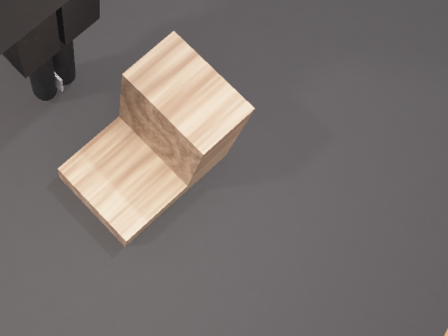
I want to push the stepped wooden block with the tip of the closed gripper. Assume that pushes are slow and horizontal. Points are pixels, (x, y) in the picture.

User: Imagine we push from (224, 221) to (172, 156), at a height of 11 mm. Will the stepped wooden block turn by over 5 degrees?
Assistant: No
